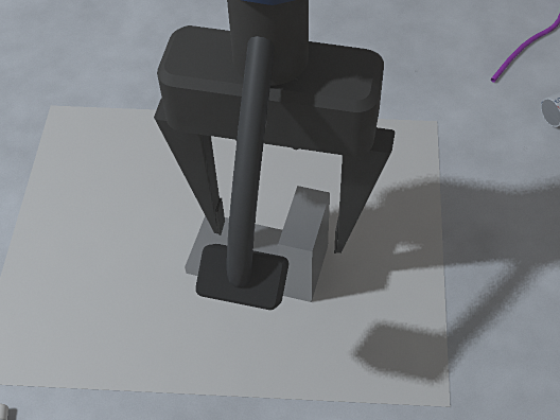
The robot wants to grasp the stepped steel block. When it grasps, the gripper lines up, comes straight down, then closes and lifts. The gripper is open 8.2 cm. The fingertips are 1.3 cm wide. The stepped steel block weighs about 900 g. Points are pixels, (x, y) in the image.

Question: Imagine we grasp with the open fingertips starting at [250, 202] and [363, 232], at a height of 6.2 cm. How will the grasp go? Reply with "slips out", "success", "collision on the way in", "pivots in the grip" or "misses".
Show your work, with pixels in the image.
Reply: Way in: clear.
The fingers overlap it by 0.8 cm from their tips.
Width at the pads: 2.3 cm
Once gripped, the pads press on it head-on.
Weight: about 900 g
Center of mass: [285, 247], 1.5 cm horizontally from the middle of where it's gripped
The pads can hold that.
Answer: success
